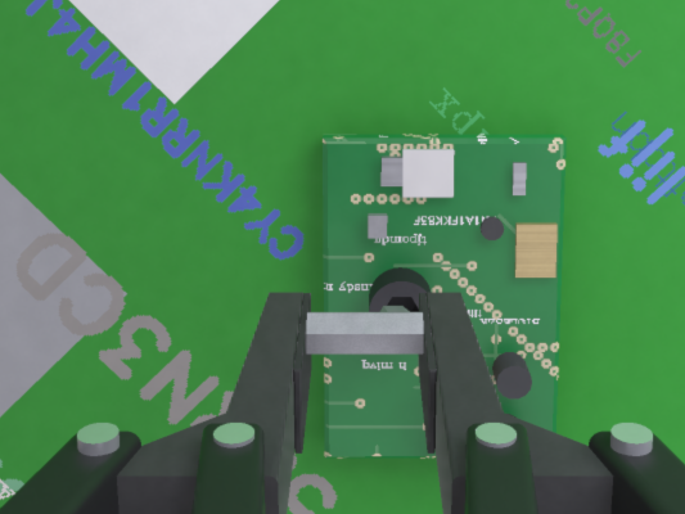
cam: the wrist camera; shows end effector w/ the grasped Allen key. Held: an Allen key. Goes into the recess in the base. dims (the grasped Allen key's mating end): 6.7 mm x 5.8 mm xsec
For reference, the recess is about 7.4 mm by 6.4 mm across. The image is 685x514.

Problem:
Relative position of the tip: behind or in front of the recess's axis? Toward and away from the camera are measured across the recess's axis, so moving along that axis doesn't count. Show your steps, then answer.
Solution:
Tip at (392, 321), recess at (401, 312)
Gap along the axis ≈ 10.6 mm
Pushed straight in, it lands at (391, 302)
Its miss has a component of 10.9 px toward the viewer
Scale that way ≈ 4.99 px/mm
Offset = 10.9 / 4.99 = 2.2 mm
Answer: In front
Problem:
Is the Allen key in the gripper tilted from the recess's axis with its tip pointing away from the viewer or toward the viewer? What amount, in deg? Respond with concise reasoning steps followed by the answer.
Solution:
Tip at (392, 321)
30 mm back along its center line: (397, 329)
If it were straight, that would be at (397, 388)
The difference has a component of 54.8 px toward the viewer
At about 6.16 px/mm, that's 54.8 / 6.16 = 8.9 mm
Its rear end leans asin(8.9 / 30) = 17° that way, so its tip points away from the viewer
Answer: Away, 17°
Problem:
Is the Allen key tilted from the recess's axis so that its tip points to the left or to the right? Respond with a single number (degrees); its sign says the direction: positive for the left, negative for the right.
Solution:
1
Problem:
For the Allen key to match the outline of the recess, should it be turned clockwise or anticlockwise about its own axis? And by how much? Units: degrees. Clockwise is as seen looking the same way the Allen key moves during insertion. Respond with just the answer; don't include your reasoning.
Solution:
0°
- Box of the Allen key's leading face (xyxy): [377, 307, 407, 335]
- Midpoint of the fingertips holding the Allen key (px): (364, 329)
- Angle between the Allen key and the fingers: 22°
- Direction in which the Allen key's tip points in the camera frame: [0.00, 0.12, 0.99]
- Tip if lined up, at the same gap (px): (403, 332)
